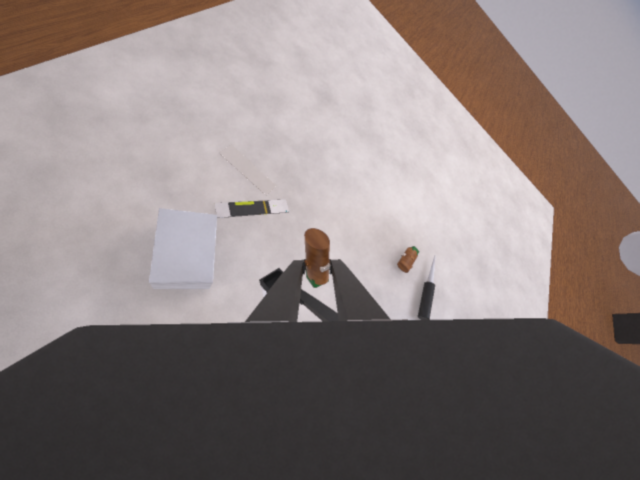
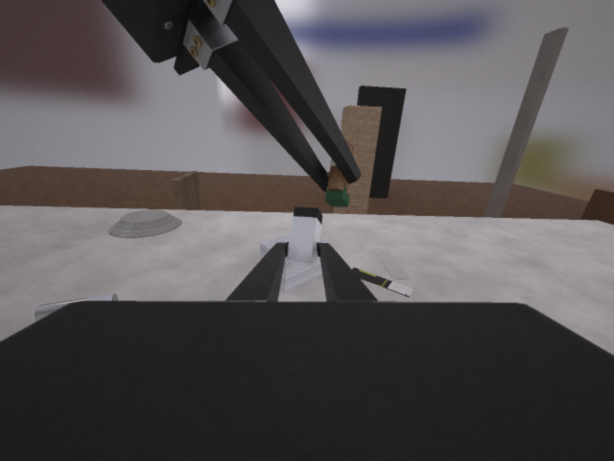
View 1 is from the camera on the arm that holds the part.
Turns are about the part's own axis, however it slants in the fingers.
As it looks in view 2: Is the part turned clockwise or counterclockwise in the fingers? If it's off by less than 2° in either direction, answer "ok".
Clockwise
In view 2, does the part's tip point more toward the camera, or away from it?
Toward
